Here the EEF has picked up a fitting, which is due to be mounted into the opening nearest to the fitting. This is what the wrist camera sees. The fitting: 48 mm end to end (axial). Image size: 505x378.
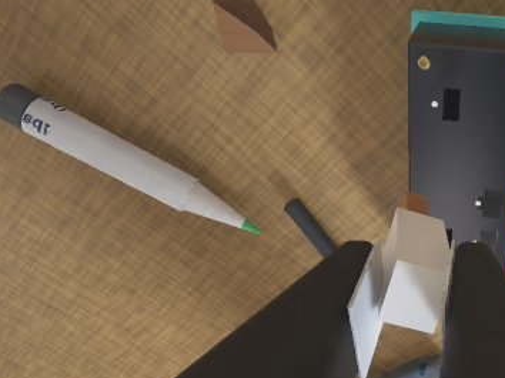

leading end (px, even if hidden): [410, 211]
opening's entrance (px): [451, 105]
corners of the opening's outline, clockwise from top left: [443, 88], [460, 89], [458, 121], [442, 120]
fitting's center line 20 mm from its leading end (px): [412, 240]
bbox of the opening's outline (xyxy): [442, 88, 460, 121]
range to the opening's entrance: 18.7 cm
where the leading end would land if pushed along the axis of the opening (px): [434, 126]
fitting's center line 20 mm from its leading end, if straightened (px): [397, 254]
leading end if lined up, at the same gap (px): [432, 186]
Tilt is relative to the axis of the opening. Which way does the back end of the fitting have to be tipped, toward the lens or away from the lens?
Away from the lens
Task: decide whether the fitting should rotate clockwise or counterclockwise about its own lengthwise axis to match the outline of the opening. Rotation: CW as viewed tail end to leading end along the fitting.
counterclockwise
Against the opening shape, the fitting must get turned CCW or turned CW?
CCW
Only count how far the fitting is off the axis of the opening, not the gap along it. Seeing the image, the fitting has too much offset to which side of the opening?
The left
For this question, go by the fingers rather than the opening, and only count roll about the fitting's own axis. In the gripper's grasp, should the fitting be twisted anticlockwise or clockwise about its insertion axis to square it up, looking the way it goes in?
Anticlockwise
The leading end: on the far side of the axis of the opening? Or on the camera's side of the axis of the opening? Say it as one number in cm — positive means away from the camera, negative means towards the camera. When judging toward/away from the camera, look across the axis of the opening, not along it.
0.9
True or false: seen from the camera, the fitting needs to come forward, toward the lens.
True
